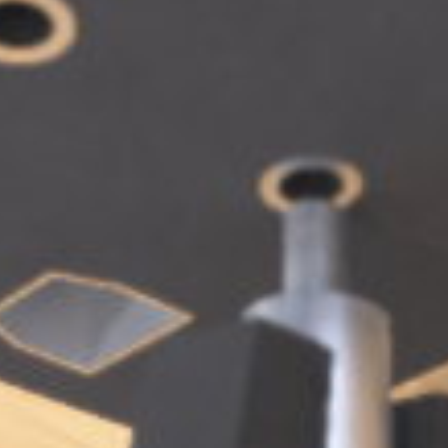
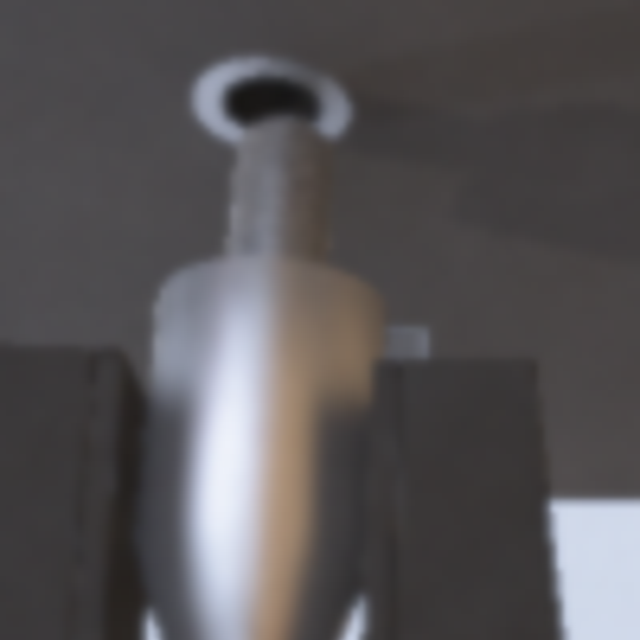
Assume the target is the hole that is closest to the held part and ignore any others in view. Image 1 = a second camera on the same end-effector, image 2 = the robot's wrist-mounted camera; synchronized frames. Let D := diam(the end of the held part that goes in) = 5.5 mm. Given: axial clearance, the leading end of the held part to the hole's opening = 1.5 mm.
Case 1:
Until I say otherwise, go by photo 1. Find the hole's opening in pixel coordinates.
[310, 186]

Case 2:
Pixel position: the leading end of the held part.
[315, 207]

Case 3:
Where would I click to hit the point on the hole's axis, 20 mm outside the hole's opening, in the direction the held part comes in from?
[325, 395]

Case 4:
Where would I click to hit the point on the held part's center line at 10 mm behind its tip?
[315, 312]

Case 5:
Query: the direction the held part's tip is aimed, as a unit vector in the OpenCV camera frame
[-0.06, -0.82, 0.57]

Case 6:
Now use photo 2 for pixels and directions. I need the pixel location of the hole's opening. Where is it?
[271, 105]

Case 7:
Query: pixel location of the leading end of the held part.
[287, 133]

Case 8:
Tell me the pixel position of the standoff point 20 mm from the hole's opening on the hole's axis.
[235, 414]

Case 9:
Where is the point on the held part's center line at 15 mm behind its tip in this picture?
[268, 375]

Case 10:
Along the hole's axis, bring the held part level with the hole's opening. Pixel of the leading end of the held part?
[289, 111]

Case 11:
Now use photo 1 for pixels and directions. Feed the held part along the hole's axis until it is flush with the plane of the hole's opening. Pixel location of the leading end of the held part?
[314, 193]

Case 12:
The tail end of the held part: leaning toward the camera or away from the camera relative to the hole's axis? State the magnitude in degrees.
4° away

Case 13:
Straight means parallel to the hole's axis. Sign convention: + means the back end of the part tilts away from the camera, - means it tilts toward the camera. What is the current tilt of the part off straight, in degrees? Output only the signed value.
+4

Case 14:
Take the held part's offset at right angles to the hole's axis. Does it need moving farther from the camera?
No.

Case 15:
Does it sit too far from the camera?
Yes.

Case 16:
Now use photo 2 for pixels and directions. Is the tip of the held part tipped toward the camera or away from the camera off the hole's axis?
toward
